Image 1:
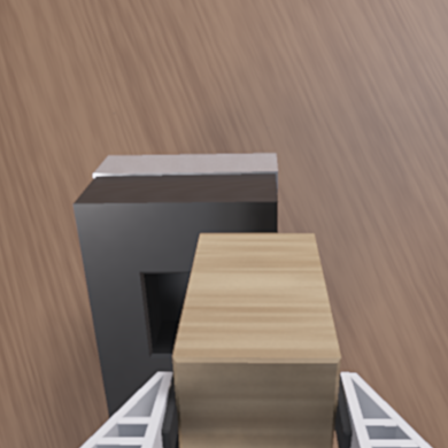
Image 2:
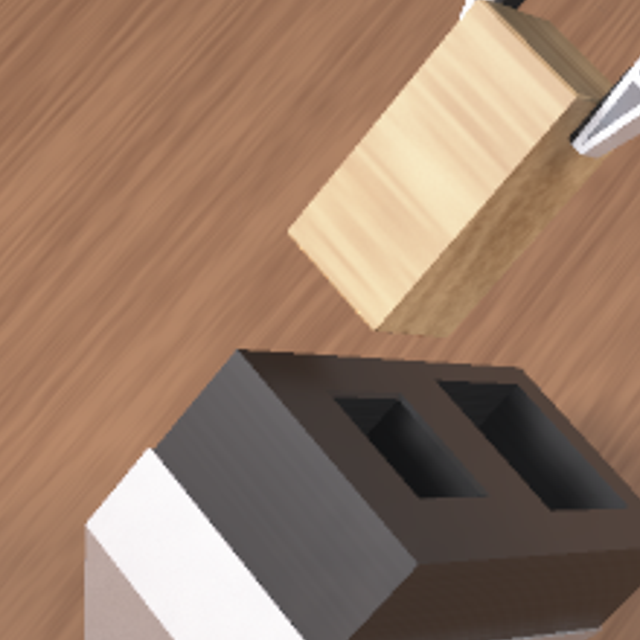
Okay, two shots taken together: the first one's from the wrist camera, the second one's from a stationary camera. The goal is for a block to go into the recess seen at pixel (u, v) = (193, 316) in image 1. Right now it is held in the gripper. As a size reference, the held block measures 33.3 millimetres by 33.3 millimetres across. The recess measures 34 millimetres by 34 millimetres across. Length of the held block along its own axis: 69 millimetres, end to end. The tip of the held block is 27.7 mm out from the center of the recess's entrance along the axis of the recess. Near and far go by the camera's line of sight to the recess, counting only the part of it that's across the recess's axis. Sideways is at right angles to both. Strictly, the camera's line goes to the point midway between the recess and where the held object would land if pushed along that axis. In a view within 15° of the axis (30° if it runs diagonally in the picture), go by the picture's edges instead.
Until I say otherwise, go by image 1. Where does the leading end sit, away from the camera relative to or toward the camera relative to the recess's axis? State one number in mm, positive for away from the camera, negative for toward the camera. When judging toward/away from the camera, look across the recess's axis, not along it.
-29.1
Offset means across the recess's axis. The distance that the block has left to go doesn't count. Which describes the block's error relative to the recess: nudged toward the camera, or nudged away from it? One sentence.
It's nudged toward the camera.
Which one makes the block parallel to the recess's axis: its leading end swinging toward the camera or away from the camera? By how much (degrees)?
0°
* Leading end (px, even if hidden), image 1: [256, 284]
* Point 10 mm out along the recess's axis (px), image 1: [190, 329]
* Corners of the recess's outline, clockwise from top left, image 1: [142, 274], [238, 273], [240, 354], [152, 355]
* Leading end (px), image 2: [366, 287]
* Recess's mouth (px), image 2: [409, 443]
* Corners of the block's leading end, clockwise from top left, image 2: [289, 235], [360, 246], [441, 337], [372, 330]
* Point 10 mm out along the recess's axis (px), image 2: [435, 414]
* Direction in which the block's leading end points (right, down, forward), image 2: [-0.56, 0.69, 0.46]
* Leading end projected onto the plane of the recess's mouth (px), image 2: [293, 372]
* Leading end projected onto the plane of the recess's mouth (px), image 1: [257, 249]
